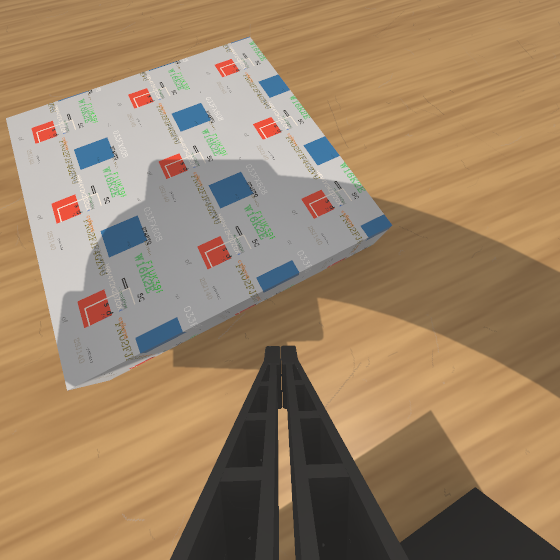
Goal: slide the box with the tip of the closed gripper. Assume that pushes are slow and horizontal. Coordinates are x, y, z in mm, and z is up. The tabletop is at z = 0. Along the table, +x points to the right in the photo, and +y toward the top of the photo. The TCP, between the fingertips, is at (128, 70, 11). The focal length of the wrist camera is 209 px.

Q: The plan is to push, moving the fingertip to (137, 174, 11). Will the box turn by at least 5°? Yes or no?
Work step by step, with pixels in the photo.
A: The push goes from (281, 365) to (295, 182).
In the photo, it goes mostly up.
The center of mass is at (190, 181).
The push's line passes right of the center of mass.
Pushing up, right of the center of mass, turns it counterclockwise.
Answer: Yes

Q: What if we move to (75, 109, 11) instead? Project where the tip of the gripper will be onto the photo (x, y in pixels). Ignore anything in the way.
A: (180, 285)

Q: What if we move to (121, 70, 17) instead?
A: (266, 367)

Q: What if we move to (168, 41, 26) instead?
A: (390, 456)
